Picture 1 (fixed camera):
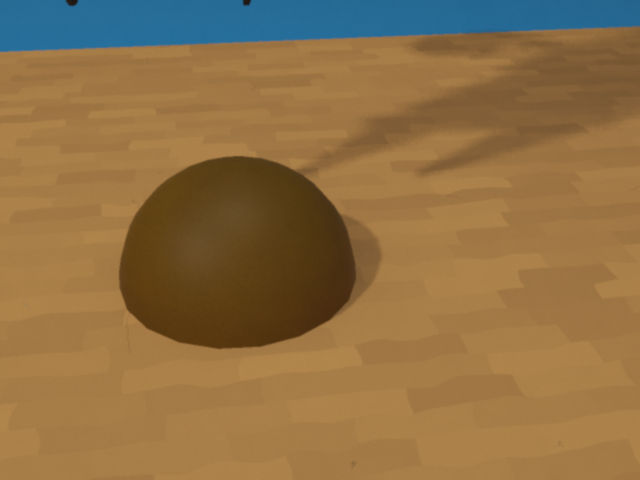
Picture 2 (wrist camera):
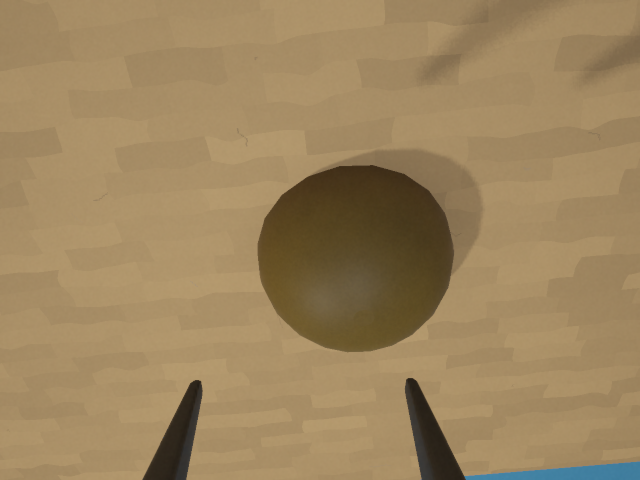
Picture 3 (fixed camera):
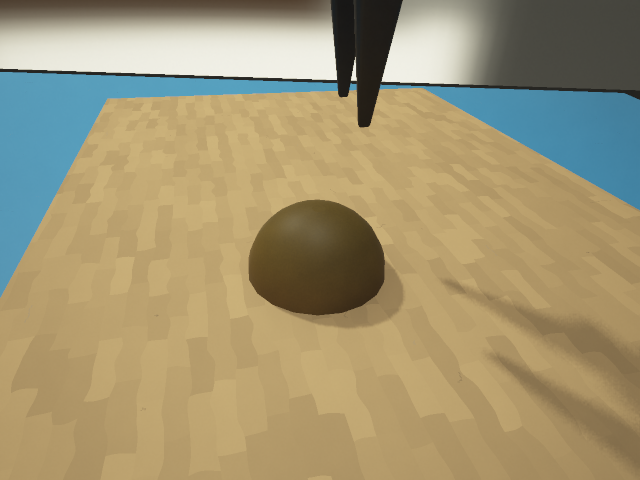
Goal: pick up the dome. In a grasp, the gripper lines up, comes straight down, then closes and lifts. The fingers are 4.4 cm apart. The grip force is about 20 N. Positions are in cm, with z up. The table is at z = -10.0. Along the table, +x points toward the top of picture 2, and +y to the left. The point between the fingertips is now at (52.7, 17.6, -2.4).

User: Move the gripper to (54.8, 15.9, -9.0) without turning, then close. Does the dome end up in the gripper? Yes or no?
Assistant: No

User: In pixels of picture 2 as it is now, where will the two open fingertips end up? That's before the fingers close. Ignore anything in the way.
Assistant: (285, 167) and (428, 168)

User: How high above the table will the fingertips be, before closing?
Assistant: 1.0 cm
